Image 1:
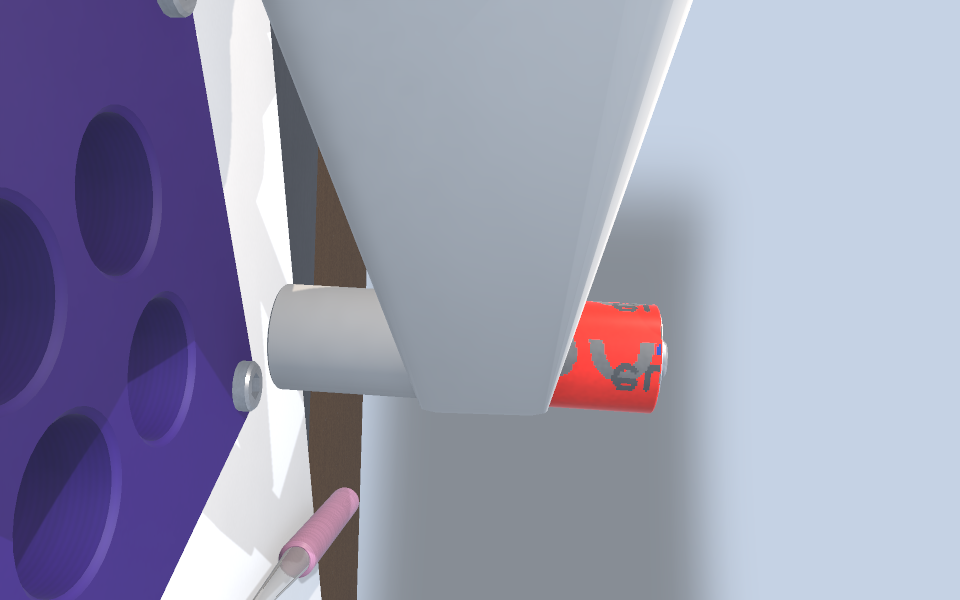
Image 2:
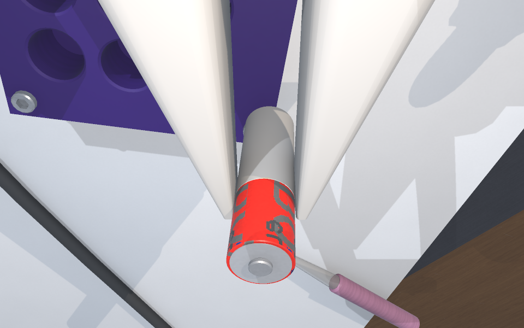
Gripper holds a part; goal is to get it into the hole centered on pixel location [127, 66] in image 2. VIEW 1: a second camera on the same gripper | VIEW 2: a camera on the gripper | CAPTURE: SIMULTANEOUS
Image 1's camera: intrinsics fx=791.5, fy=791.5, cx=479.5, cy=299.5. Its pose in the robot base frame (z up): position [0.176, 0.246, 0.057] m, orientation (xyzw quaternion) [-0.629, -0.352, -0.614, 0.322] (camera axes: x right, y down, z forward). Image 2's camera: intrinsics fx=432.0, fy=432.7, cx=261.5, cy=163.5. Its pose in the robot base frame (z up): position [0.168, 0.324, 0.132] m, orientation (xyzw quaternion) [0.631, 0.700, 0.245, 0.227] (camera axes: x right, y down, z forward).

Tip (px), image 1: [283, 336]
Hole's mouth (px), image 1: [74, 504]
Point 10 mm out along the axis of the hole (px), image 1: [191, 508]
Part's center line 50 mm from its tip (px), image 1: [654, 359]
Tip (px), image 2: [269, 126]
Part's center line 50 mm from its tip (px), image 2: [260, 264]
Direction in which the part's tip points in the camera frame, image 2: [0.05, -0.63, 0.77]
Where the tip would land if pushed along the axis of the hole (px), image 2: [269, 116]
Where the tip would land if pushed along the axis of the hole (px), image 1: [243, 335]

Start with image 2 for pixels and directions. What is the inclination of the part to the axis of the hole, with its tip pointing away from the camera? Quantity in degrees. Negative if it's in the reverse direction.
-1

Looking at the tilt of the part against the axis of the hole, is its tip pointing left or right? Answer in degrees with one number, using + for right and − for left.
2

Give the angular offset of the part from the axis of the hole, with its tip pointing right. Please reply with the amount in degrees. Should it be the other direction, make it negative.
2

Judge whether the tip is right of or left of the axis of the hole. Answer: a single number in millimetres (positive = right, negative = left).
43.0

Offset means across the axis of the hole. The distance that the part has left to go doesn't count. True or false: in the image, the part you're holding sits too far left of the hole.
False

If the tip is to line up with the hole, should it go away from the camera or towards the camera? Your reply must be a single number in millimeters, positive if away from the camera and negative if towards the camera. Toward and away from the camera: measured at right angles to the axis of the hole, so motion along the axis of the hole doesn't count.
-4.4

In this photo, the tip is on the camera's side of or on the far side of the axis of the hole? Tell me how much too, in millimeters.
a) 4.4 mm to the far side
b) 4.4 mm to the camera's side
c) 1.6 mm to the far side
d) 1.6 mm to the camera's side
a

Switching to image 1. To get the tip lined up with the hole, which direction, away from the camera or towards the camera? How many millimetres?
Towards, 39.3 mm

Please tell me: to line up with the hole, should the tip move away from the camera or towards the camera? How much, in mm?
Towards, 39.3 mm
